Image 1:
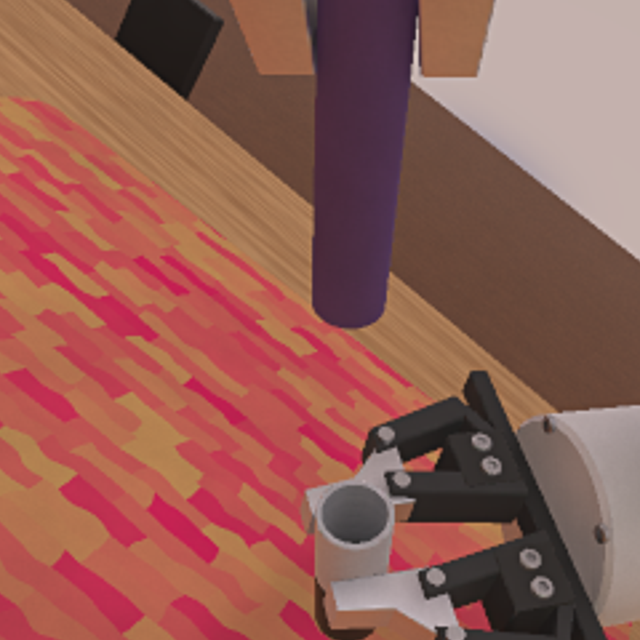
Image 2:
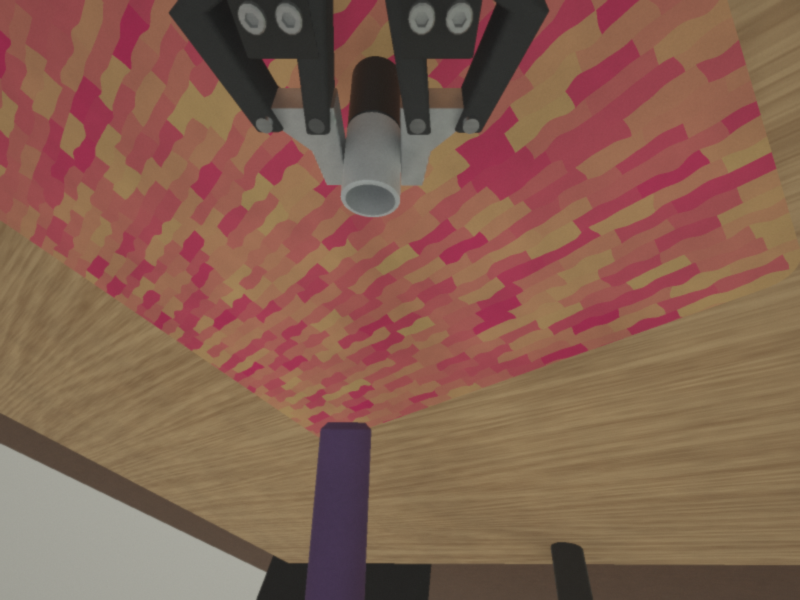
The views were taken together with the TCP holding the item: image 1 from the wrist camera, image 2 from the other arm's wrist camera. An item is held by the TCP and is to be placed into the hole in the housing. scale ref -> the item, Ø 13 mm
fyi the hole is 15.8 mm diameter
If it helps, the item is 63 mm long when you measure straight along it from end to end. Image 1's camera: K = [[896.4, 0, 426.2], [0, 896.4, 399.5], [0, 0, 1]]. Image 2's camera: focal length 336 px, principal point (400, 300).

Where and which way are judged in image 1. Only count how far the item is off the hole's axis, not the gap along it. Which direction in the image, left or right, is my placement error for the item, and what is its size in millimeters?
Left, 4 mm
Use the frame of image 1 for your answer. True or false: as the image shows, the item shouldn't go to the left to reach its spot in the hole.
True
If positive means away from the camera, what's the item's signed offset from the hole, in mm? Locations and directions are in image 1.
+2 mm
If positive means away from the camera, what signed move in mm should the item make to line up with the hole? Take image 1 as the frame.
-2 mm
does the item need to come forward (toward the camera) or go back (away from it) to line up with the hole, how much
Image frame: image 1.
forward, 2 mm
